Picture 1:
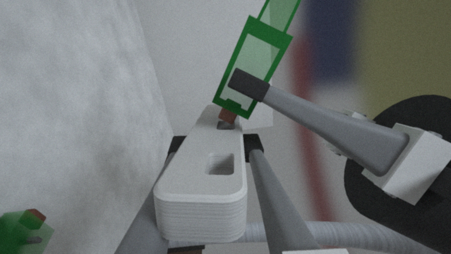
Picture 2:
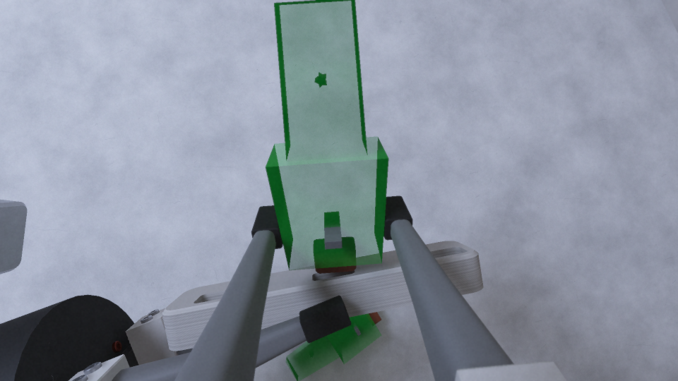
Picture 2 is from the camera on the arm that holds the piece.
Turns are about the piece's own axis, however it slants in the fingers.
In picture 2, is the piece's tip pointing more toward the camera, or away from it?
Away
